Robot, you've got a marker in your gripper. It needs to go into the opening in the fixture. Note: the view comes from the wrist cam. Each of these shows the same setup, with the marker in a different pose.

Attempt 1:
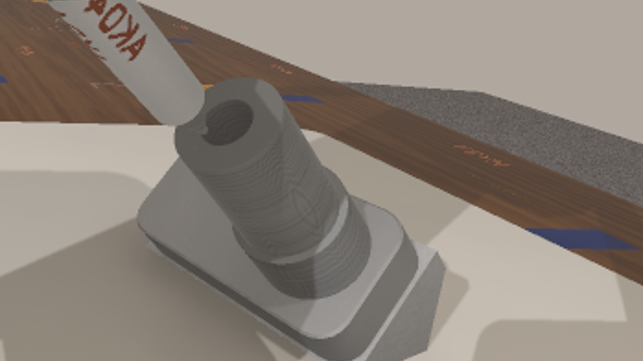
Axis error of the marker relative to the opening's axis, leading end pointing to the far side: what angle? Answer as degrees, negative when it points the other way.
13
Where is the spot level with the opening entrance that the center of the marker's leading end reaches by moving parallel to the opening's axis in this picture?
(205, 132)

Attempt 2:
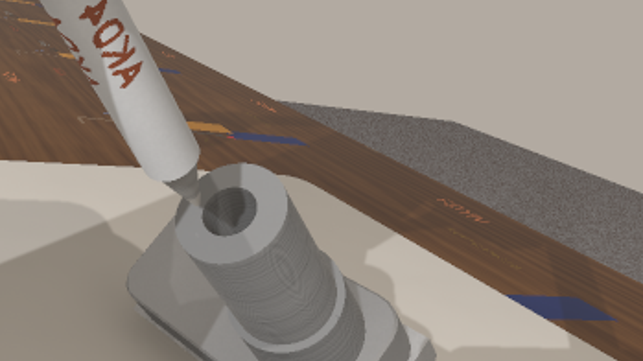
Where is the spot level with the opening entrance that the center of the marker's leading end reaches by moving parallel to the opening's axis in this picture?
(215, 230)
